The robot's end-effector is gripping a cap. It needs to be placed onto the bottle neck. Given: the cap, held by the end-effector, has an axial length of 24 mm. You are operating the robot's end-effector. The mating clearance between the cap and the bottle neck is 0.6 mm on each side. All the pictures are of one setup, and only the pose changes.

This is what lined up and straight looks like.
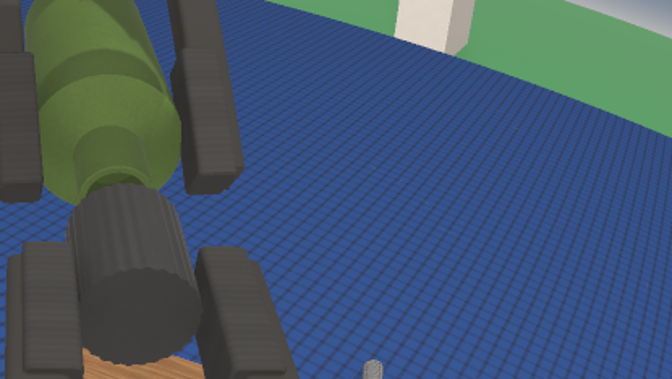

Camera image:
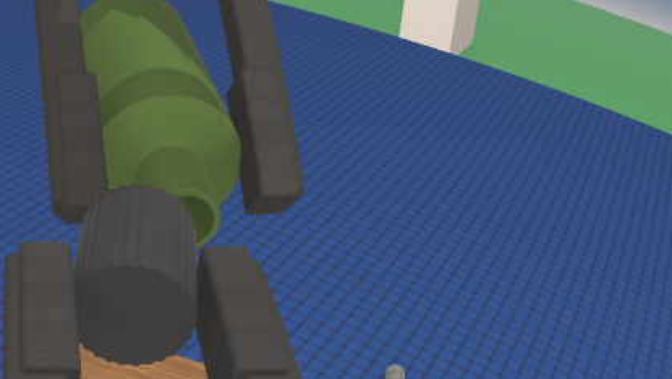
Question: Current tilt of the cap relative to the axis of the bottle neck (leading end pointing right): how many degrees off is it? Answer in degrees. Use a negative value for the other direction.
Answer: +9
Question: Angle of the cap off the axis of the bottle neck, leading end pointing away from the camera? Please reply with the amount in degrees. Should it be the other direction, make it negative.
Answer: +4
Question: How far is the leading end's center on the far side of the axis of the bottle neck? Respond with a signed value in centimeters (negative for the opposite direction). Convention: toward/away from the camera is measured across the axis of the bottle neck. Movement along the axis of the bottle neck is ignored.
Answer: -0.5
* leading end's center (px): (138, 233)

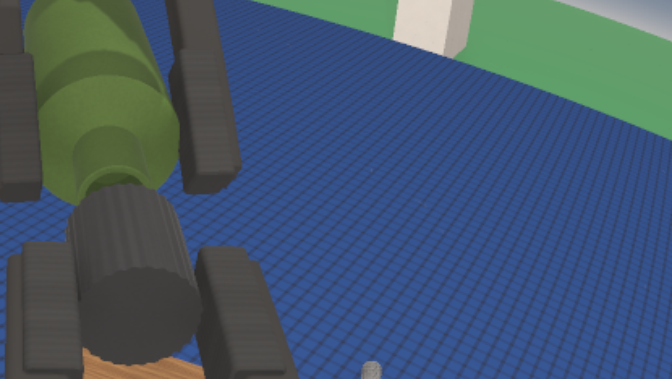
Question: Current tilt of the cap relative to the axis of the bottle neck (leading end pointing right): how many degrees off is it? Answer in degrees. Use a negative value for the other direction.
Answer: 0
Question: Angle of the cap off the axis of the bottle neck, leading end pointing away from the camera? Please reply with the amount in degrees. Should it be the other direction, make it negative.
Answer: 0
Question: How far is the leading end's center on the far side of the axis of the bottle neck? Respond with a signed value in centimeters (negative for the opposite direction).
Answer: -0.1
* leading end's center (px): (122, 232)

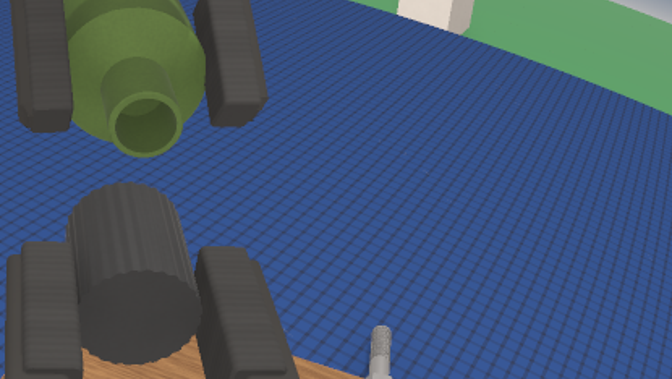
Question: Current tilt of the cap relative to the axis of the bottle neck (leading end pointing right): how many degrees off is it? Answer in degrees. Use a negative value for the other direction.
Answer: 0
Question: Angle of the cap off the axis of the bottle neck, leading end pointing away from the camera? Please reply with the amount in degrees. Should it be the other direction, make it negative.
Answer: 0
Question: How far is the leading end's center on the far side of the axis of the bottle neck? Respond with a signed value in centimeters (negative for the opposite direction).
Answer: +0.8
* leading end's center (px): (122, 229)

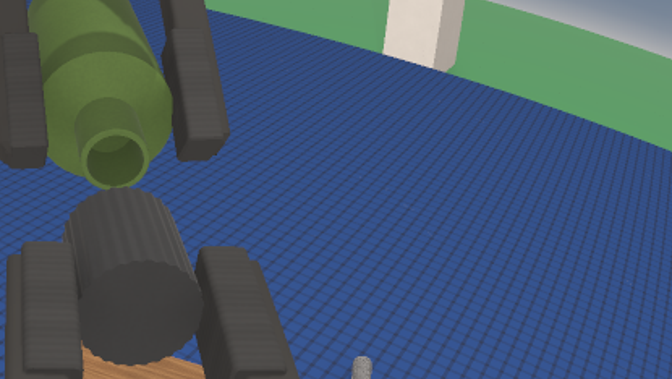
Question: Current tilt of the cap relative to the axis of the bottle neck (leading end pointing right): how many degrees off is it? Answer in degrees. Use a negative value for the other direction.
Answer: -2
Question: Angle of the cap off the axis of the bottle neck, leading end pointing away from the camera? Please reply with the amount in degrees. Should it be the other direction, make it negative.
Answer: +3
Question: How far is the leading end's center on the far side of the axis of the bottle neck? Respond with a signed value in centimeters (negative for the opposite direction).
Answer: -0.1
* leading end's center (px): (119, 237)

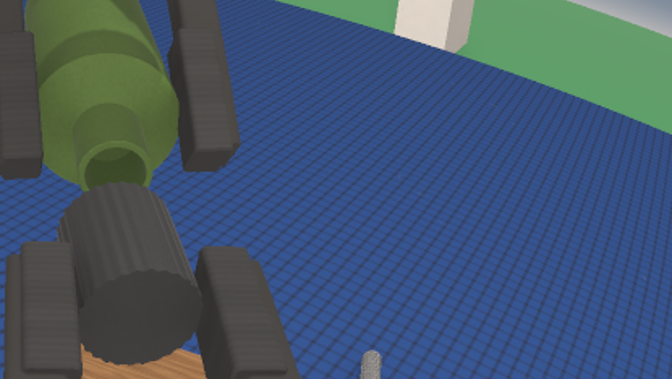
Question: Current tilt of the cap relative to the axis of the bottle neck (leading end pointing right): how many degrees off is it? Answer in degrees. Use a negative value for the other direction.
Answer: -5
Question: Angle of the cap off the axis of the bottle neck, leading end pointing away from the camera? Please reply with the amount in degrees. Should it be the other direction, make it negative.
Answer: -3
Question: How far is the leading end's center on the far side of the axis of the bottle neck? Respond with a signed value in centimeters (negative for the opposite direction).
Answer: +0.1
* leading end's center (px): (113, 229)

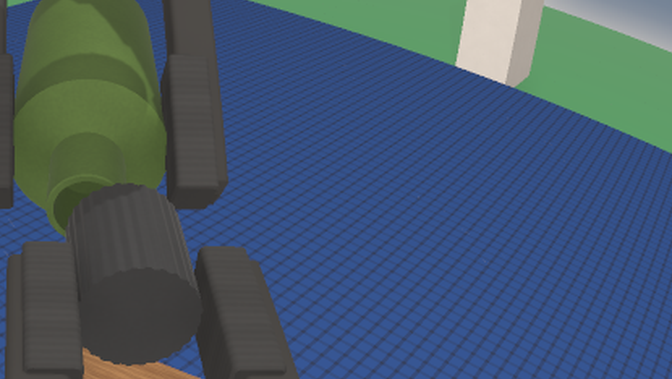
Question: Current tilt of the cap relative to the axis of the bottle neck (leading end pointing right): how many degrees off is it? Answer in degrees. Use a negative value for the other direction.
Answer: -5
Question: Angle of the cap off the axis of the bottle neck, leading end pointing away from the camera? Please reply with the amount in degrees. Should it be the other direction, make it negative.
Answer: -1
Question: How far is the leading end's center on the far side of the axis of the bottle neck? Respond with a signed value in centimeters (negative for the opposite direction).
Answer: +0.3
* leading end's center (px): (122, 231)

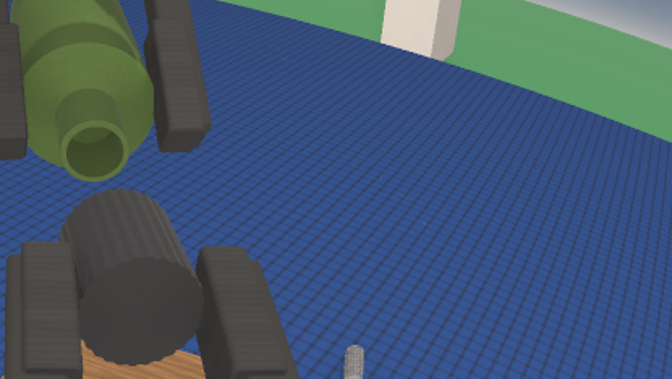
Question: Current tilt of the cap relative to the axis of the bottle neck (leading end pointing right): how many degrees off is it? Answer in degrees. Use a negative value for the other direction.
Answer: -5
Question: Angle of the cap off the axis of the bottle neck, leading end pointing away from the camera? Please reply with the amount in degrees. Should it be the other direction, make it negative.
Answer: +5
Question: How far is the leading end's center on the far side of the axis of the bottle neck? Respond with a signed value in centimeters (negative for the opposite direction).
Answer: +0.2
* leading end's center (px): (115, 240)
